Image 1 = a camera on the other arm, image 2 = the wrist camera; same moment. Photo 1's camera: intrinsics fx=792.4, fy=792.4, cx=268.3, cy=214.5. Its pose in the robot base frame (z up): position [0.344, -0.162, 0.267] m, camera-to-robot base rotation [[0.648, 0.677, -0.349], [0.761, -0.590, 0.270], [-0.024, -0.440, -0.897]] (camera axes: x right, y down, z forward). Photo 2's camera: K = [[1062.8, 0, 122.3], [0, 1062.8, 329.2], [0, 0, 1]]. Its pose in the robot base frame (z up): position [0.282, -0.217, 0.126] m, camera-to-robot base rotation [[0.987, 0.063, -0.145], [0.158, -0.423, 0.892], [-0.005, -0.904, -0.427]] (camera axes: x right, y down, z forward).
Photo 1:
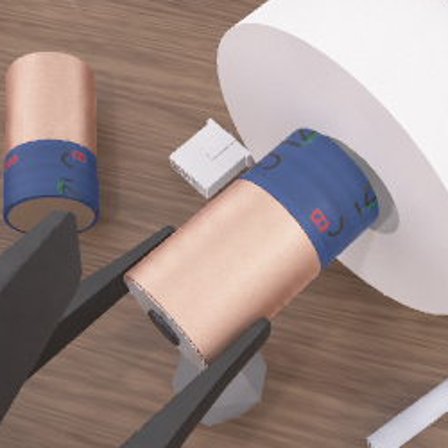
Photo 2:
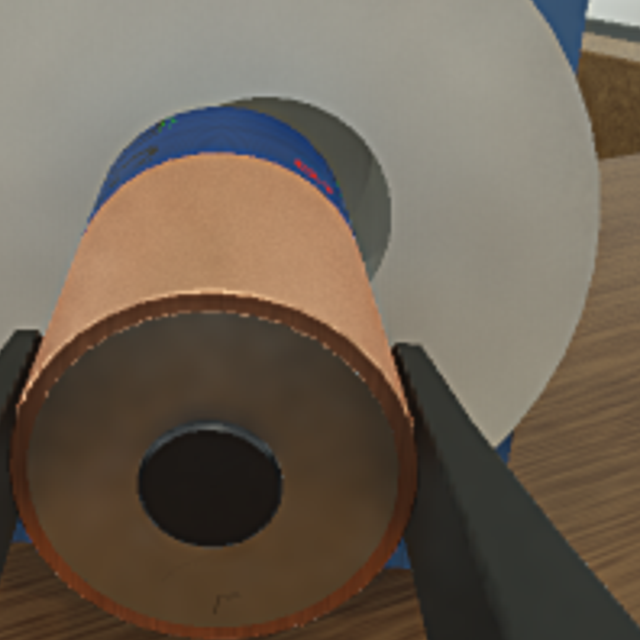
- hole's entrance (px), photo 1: (353, 185)
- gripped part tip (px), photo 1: (334, 176)
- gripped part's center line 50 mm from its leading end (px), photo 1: (198, 296)
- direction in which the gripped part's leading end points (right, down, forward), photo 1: [0.72, -0.63, 0.30]
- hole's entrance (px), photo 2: (262, 222)
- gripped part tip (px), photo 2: (218, 229)
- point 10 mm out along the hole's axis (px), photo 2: (262, 249)
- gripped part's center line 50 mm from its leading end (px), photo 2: (212, 414)
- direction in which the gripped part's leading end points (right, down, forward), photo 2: [0.09, -0.42, 0.90]
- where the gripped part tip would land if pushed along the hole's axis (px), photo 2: (219, 226)
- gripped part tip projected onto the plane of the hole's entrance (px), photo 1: (338, 173)

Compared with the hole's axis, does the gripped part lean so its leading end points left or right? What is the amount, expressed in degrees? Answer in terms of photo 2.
left, 1 deg

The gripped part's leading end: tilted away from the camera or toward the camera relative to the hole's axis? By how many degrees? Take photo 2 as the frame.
away, 1 deg

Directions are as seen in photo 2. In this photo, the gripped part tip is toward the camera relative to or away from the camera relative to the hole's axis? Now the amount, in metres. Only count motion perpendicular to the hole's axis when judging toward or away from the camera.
away, 0.0008 m

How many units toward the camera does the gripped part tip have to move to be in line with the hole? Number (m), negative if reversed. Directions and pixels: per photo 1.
+0.0025

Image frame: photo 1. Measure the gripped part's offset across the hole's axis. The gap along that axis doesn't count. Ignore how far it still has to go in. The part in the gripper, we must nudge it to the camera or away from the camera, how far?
To the camera, 2.5 mm.
